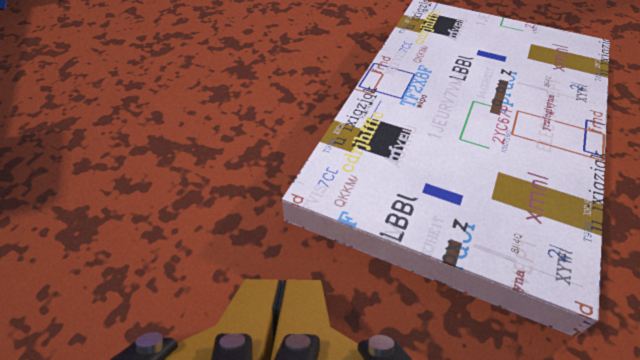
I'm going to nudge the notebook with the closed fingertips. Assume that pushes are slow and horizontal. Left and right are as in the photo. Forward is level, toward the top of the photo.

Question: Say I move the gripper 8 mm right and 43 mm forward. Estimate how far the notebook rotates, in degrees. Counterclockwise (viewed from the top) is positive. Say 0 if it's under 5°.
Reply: -10
